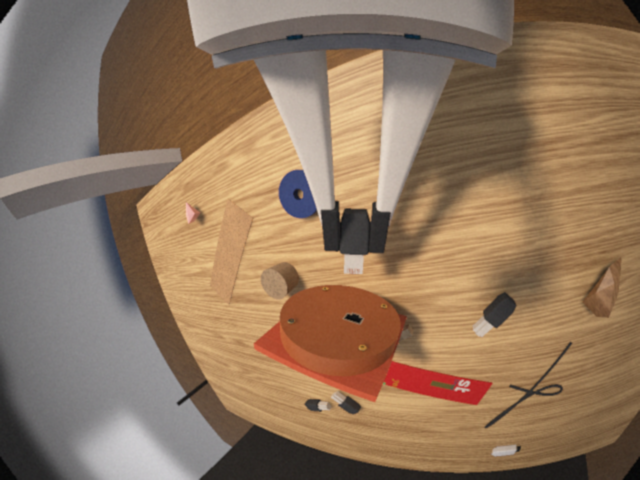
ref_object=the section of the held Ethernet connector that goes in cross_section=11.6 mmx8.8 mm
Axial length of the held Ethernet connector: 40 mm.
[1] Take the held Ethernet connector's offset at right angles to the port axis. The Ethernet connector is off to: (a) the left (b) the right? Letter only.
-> a
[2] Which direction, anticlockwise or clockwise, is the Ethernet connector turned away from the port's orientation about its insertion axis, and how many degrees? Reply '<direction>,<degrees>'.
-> anticlockwise,19
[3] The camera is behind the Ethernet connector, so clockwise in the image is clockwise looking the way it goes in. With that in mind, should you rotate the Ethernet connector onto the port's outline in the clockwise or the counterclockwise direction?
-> Rotate it in the clockwise direction.
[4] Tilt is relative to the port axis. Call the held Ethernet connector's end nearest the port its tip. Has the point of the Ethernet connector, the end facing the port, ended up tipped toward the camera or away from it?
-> Away from it
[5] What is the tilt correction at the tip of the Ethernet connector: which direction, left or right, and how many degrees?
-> Left, 3°
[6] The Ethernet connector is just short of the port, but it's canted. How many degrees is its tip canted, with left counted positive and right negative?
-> -3°
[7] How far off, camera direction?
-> 3.2 mm too close to the camera.
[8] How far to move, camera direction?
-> 3.2 mm away from the camera.
